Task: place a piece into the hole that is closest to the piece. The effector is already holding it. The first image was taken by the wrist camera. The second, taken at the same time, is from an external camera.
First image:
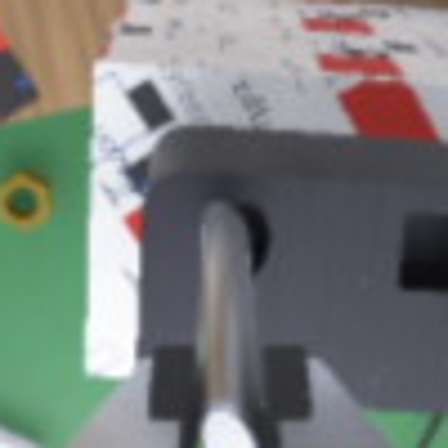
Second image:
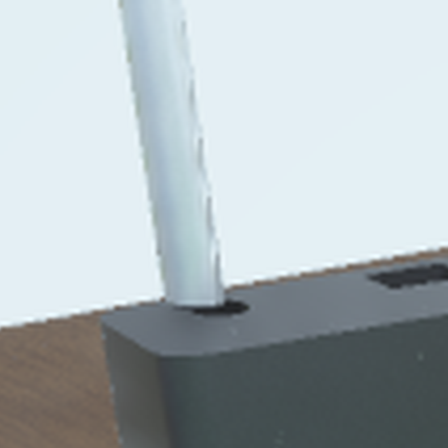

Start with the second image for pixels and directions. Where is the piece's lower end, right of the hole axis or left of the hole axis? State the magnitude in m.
Left, 0.0040 m
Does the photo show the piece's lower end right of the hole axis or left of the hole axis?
Left
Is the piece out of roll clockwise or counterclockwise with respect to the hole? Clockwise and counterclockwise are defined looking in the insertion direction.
Counterclockwise
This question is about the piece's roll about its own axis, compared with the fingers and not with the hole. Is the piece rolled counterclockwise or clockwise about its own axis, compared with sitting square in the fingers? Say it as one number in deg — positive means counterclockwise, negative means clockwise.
20
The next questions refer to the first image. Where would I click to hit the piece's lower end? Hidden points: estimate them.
(226, 232)
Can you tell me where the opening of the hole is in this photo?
(244, 241)
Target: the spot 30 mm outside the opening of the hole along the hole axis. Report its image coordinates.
(248, 300)
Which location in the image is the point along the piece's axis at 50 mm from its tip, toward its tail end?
(228, 340)
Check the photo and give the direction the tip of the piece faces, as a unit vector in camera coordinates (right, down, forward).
[-0.01, -0.46, 0.89]
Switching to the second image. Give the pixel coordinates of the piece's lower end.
(195, 305)
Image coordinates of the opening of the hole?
(219, 307)
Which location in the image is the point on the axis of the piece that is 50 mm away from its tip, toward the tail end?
(152, 18)
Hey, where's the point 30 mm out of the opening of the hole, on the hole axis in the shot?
(194, 138)
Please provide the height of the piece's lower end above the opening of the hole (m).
0.0007 m
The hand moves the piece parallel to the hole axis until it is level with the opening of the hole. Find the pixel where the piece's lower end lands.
(196, 309)
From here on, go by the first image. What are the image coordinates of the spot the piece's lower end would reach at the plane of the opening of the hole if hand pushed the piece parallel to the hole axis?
(225, 231)
